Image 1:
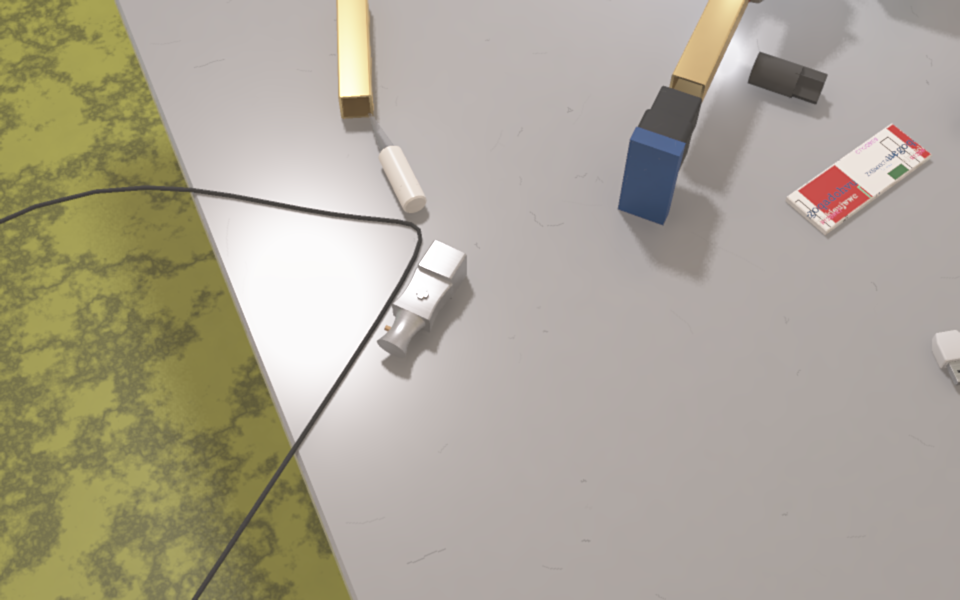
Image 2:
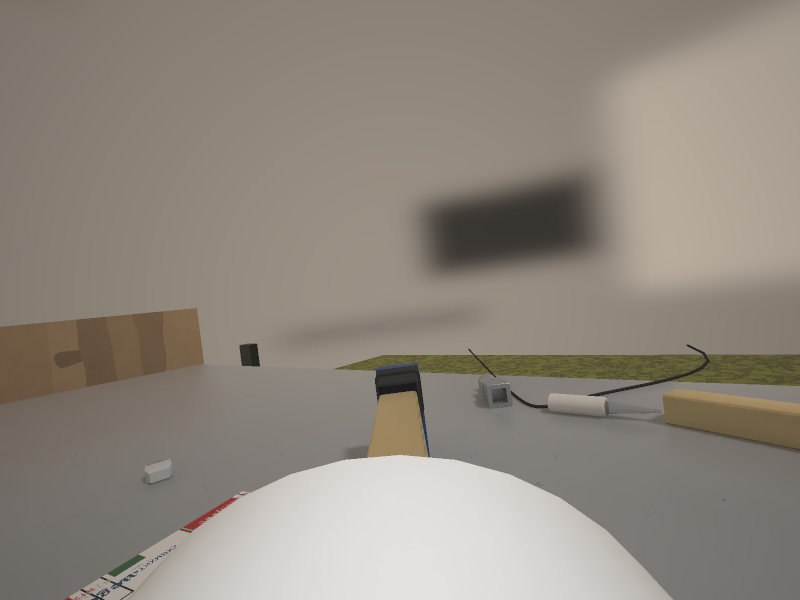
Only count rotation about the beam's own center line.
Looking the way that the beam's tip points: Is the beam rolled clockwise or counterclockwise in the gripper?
Counterclockwise
